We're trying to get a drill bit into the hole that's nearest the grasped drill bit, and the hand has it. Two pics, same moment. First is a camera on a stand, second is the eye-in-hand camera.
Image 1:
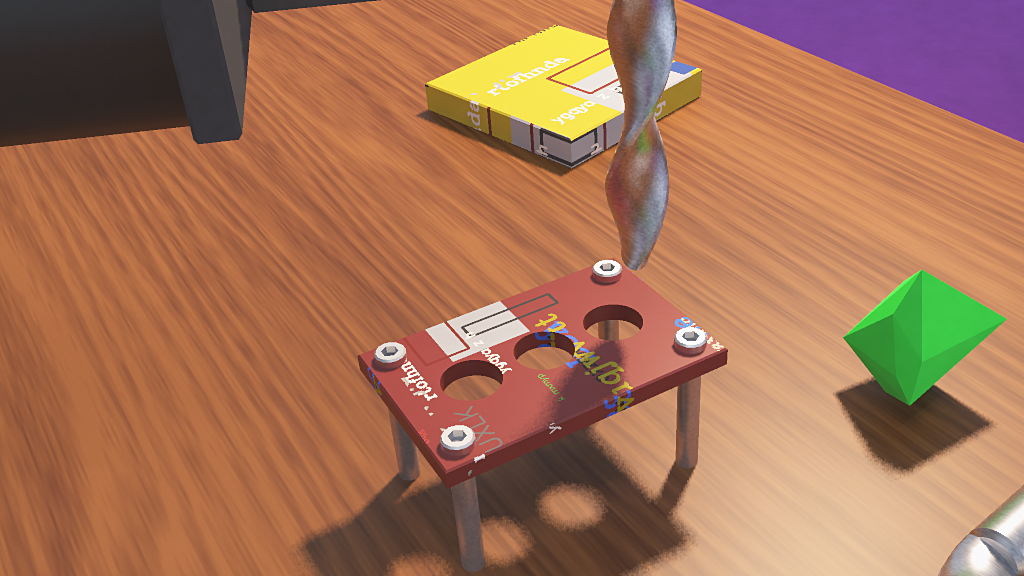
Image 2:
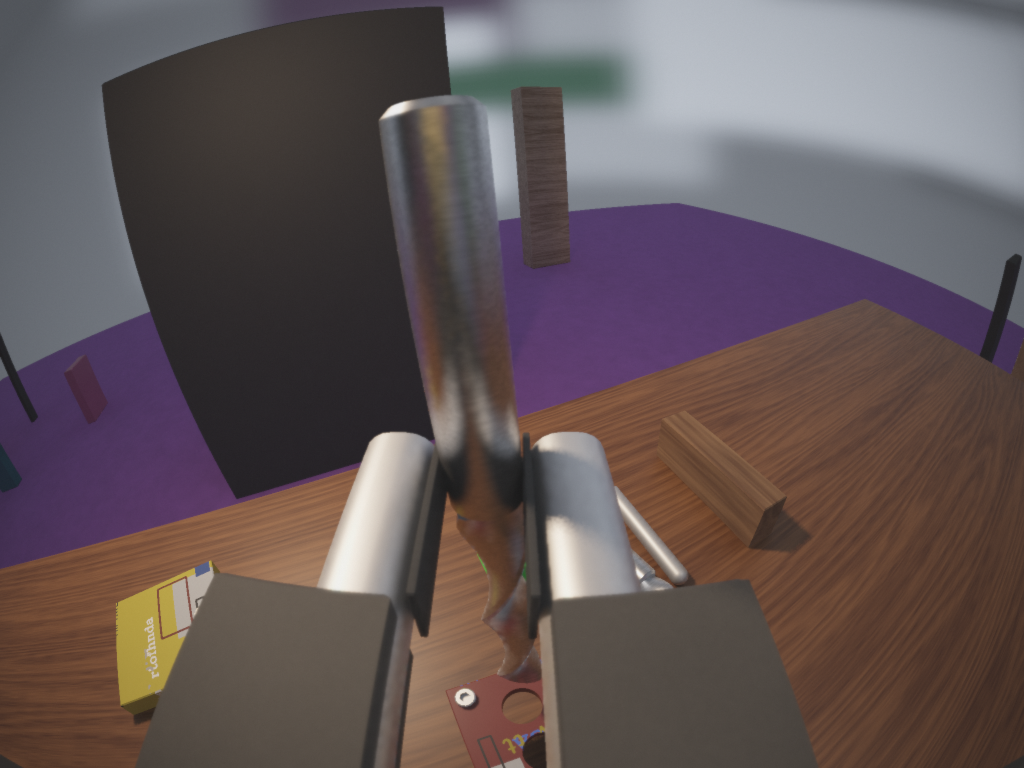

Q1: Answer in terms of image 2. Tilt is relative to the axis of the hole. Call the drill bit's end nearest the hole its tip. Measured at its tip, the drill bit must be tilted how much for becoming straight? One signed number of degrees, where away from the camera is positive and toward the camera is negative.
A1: +2°

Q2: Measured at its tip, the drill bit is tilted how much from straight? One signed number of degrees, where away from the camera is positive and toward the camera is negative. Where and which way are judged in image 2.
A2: -2°

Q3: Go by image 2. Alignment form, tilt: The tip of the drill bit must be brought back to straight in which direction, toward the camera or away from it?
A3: The tip must be brought back 2° away from the camera.

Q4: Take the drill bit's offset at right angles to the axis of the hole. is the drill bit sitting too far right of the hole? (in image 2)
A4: yes

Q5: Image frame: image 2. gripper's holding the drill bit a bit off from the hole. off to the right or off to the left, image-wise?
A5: to the right

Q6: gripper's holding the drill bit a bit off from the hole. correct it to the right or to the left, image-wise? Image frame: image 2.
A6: to the left

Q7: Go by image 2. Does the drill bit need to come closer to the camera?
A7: Yes.

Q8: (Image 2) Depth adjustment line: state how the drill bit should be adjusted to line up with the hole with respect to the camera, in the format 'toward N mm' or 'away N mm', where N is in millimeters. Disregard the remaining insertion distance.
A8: toward 4.6 mm
